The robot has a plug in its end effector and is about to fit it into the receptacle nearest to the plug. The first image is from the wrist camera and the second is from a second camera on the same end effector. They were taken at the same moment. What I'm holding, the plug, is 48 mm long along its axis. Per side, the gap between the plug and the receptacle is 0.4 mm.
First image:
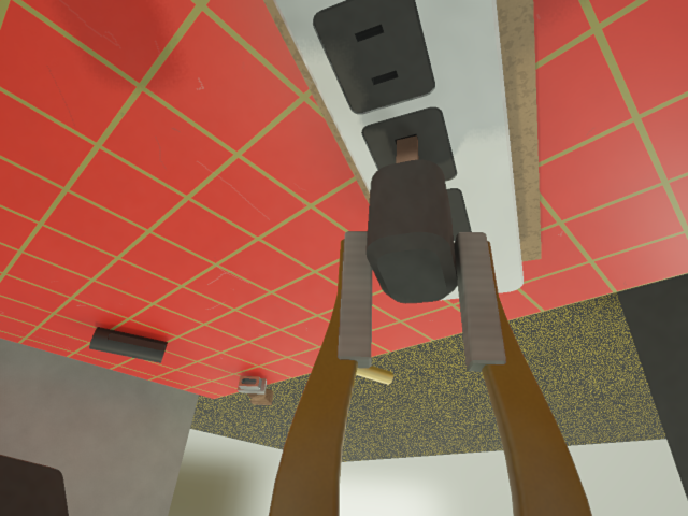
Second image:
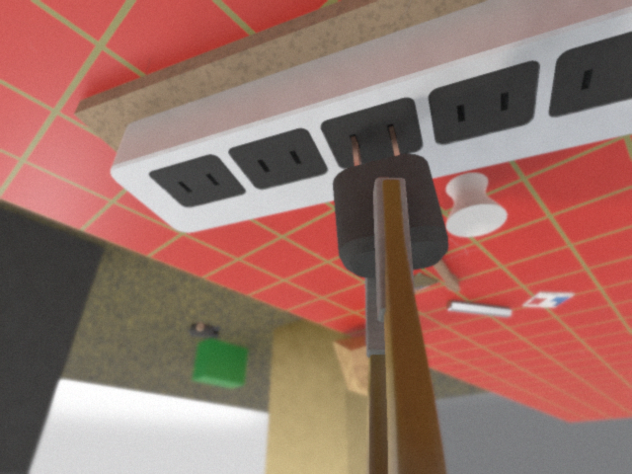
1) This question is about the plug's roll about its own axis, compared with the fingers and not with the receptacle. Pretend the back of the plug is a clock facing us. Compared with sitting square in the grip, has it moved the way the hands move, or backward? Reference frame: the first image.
It has moved backward, 16°.

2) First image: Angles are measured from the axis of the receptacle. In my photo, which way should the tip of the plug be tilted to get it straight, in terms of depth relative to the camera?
Toward the camera

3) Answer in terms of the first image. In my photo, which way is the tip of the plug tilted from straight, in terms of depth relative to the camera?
Away from the camera

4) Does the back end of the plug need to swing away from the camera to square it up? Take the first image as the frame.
Yes

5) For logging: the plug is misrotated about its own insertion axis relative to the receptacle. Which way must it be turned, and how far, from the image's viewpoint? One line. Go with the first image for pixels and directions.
counterclockwise 3 degrees

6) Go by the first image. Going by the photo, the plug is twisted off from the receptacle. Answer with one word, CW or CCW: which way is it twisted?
CW

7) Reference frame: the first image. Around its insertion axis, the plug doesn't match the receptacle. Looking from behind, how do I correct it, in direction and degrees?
Counter-clockwise by 3°
